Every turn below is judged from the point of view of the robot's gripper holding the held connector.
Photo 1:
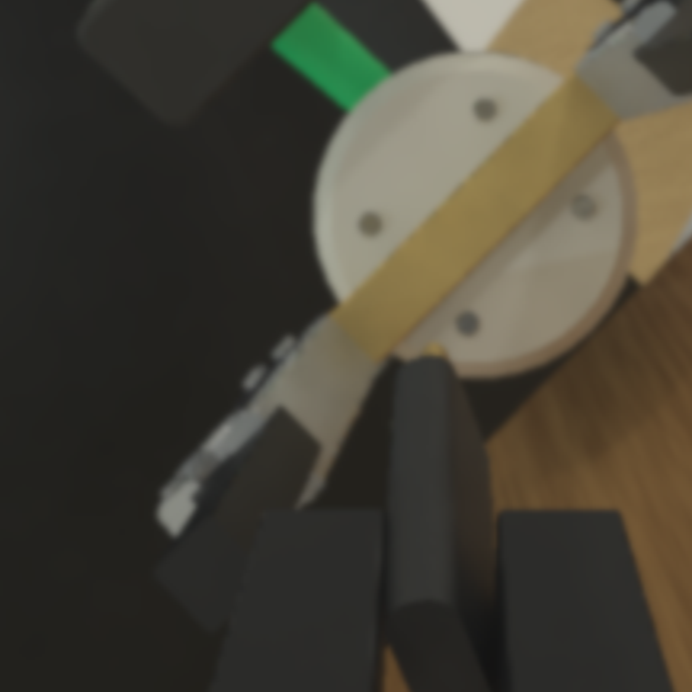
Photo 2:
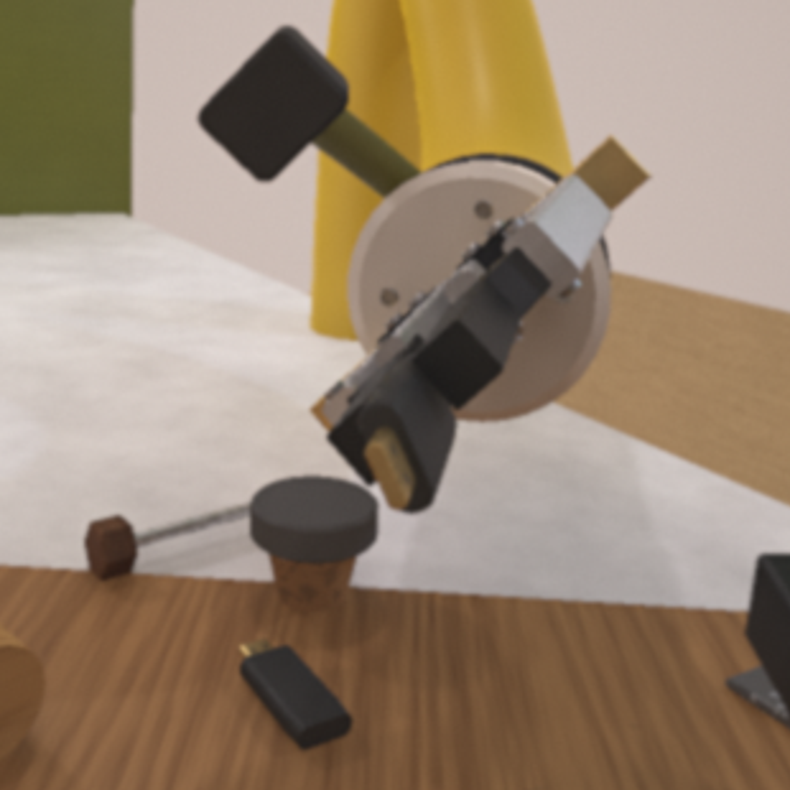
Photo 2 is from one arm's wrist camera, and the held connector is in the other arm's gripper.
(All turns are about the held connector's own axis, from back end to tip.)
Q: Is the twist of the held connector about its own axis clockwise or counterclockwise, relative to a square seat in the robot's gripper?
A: counterclockwise

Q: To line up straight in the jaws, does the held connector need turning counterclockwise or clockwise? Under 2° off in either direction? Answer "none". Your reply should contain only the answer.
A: clockwise
